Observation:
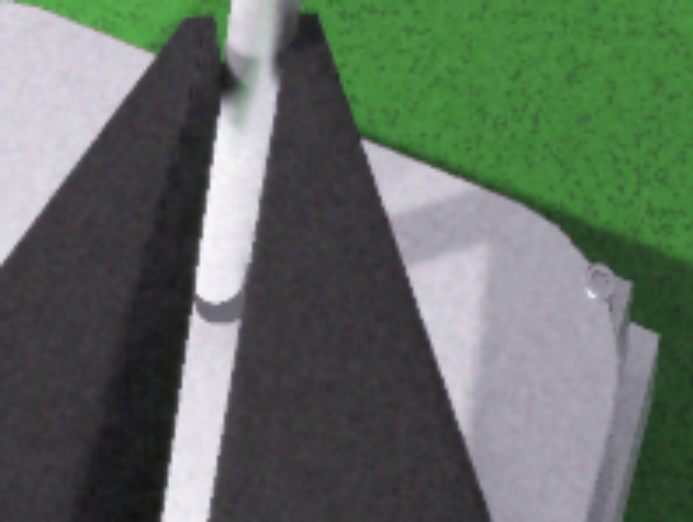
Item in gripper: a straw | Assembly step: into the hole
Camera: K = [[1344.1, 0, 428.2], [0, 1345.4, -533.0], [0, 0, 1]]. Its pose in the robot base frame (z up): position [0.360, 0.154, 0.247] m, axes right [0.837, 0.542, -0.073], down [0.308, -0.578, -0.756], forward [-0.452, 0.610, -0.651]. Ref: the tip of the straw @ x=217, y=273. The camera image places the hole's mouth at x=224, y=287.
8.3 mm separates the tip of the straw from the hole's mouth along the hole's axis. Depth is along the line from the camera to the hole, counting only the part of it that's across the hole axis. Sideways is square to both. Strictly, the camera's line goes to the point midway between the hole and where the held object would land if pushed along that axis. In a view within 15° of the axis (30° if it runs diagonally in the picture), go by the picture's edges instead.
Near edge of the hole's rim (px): x=239, y=318
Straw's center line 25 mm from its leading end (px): x=235, y=178
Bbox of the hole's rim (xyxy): [192, 251, 256, 324]
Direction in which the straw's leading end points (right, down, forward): [-0.17, 0.77, 0.61]
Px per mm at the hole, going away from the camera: 8.3
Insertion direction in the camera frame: [0.07, 0.76, 0.65]
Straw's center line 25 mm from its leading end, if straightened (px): x=176, y=187
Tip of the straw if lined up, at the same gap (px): x=212, y=262
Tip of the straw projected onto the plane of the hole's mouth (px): x=229, y=297
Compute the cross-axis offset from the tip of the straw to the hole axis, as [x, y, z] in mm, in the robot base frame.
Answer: [-1.3, 0.5, 0.0]
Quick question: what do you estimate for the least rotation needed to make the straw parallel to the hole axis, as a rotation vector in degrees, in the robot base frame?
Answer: [10, -10, 0]
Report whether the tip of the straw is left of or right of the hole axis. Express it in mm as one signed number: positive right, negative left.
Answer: 0
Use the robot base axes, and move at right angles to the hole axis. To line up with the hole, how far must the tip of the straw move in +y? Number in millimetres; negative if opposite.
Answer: 1
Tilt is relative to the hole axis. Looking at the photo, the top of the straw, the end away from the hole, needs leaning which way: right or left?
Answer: left
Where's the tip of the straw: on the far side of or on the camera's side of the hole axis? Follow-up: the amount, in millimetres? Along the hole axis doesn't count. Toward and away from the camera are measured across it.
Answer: 1 mm to the camera's side
